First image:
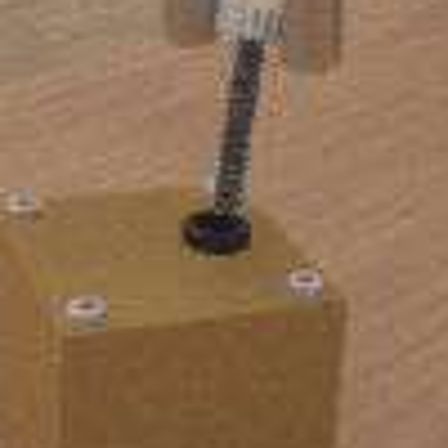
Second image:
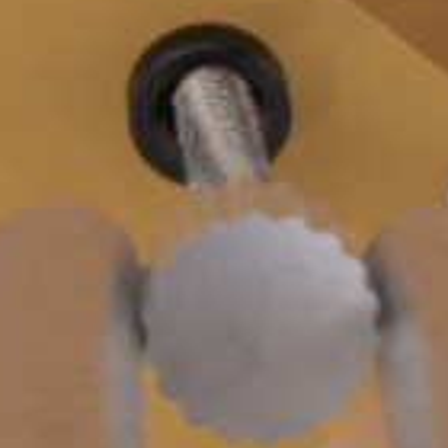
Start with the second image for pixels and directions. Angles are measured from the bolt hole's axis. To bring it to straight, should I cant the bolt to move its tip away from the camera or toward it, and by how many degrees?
Tip toward the camera, 11°
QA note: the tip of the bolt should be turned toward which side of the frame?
Right
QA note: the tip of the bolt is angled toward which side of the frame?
Left
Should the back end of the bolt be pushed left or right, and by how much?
Left, 2°
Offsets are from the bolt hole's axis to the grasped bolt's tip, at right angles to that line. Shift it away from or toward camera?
Away
